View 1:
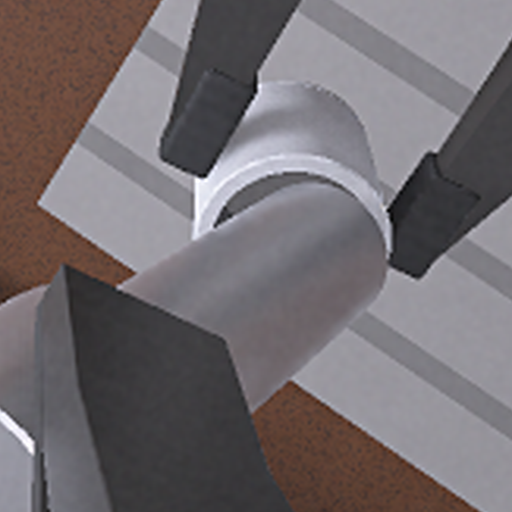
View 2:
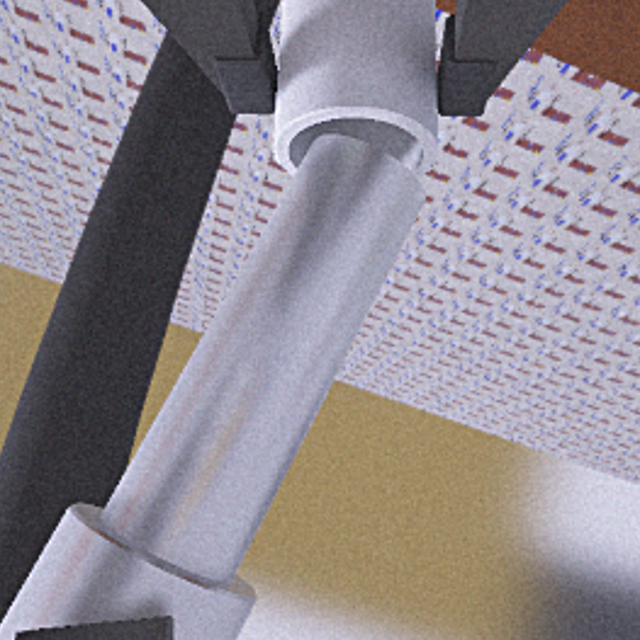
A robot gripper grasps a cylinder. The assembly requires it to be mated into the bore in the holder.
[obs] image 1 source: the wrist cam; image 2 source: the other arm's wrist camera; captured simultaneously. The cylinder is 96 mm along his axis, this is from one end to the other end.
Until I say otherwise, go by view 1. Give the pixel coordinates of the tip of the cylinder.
(313,255)
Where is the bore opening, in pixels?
(291,245)
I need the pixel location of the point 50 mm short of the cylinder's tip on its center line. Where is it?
(161,367)
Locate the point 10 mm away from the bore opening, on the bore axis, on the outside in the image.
(294,275)
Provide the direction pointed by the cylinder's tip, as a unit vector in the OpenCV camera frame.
[0.53, -0.28, 0.80]
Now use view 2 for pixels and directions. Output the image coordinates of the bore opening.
(355,155)
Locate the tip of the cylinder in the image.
(368,174)
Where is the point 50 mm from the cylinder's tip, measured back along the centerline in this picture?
(223,443)
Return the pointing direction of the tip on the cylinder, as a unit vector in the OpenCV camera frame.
[0.44, -0.86, 0.25]
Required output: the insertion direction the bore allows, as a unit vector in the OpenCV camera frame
[0.02, -0.94, 0.34]
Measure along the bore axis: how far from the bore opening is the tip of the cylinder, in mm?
4.6 mm
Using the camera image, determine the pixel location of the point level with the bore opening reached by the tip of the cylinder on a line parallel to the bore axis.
(369,149)
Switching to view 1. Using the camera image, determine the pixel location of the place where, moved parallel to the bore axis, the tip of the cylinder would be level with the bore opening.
(311,241)
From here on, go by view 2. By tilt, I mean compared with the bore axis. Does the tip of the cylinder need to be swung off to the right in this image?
No.
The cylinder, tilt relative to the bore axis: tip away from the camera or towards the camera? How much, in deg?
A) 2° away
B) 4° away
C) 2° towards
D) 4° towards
D
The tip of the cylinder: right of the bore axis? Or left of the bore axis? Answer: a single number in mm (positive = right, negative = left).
2.3
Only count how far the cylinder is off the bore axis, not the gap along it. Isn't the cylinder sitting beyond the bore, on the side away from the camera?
No
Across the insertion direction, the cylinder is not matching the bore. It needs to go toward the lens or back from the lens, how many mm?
Back from the lens, 1.9 mm.
